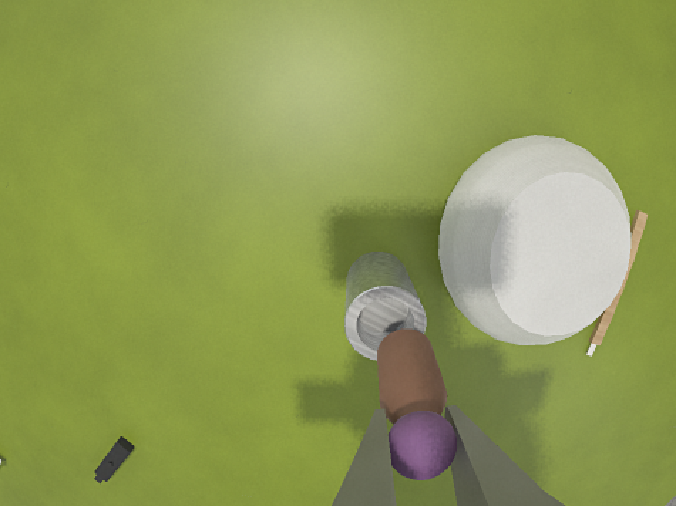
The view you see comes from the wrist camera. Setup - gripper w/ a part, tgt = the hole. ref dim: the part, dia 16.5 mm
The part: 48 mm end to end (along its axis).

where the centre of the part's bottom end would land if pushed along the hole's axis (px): [403, 349]

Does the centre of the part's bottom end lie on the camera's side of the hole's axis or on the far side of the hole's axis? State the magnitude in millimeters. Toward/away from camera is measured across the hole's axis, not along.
far side, 9 mm

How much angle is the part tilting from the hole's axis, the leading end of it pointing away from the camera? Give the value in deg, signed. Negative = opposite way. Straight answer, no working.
-1
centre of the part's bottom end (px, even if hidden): [404, 353]
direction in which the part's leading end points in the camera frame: [0.10, -0.29, 0.95]
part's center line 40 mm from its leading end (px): [420, 442]
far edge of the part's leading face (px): [409, 375]
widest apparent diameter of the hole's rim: 58 px
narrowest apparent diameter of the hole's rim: 53 px
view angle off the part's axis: 29°
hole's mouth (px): [385, 325]
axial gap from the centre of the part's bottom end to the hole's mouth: 3 mm
